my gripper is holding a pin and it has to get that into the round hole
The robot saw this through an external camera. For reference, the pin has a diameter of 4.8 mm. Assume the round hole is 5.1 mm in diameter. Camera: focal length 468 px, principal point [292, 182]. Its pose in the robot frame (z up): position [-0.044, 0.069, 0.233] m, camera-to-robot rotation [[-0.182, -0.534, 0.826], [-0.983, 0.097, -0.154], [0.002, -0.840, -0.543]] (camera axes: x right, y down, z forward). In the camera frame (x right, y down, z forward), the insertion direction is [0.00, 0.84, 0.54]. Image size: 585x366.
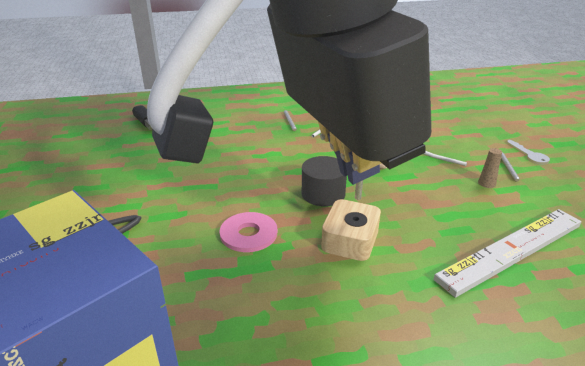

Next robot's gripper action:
It's lined up and straight, so slide it straight in.

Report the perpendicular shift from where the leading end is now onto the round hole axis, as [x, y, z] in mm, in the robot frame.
[0.1, 0.0, 0.0]

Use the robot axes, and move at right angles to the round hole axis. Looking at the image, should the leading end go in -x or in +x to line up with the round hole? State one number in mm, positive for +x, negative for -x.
0

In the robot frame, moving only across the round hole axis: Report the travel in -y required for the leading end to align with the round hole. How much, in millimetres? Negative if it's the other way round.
0

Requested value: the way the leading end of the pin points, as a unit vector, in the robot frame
[0.00, 0.01, -1.00]

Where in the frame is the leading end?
[357, 198]

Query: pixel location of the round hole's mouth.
[355, 218]

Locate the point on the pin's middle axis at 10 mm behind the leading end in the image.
[359, 187]

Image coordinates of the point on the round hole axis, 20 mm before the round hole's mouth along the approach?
[358, 196]

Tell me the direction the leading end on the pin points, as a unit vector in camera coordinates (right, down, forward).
[-0.01, 0.84, 0.54]

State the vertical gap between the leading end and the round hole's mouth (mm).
18

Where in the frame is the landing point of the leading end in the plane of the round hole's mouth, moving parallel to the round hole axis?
[356, 218]

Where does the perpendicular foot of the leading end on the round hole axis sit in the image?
[357, 198]
